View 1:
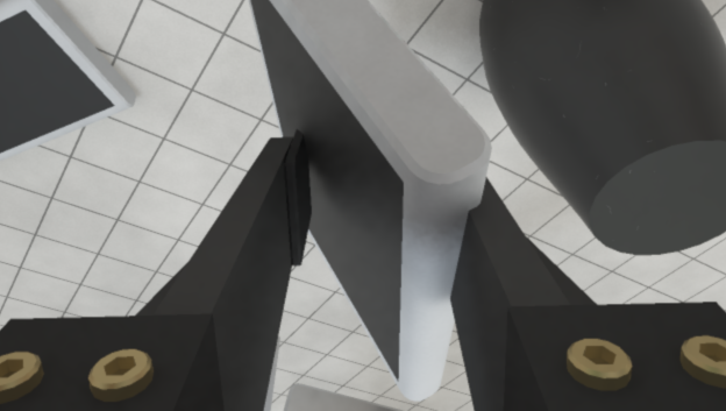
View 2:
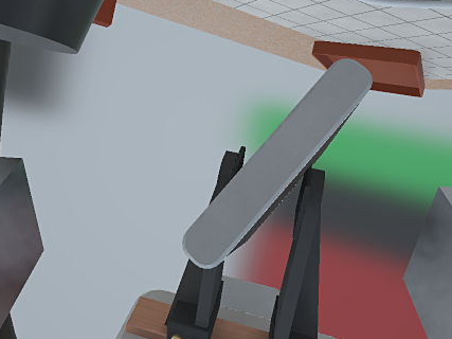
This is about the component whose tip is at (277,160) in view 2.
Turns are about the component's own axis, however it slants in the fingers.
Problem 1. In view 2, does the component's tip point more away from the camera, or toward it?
Toward
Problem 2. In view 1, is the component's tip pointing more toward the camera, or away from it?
Away
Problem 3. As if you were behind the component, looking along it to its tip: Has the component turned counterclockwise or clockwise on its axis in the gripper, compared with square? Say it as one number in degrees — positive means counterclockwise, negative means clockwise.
29
